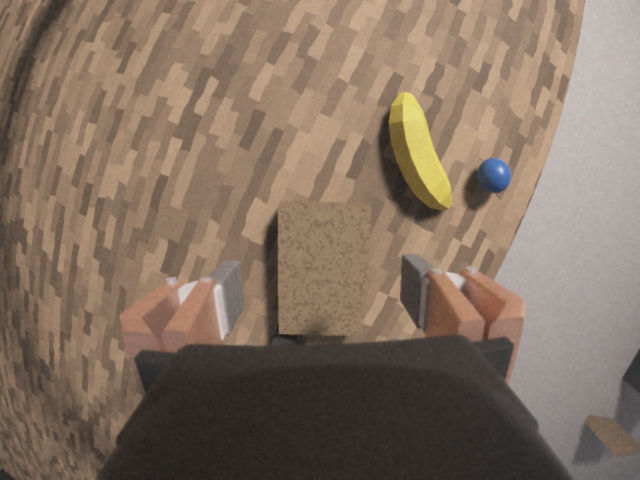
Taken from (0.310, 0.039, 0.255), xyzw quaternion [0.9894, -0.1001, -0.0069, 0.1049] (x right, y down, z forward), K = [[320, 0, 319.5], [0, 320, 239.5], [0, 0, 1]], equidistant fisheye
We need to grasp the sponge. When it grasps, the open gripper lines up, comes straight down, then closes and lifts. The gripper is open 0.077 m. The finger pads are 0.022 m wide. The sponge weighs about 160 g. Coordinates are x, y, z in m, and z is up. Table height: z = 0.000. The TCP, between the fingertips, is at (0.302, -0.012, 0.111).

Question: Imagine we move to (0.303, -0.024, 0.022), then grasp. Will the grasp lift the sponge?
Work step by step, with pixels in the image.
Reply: Open fingertips: (273, 259) and (375, 255)
Their height above the table: 0.022 m
Way in: clear.
The fingers overlap it by 0.006 m from their tips.
Width at the pads: 0.067 m
Once gripped, the pads press on it head-on.
Weight: about 160 g
Center of mass: (322, 268), 0.012 m horizontally from the middle of where it's gripped
The pads can hold that.
Answer: Yes.
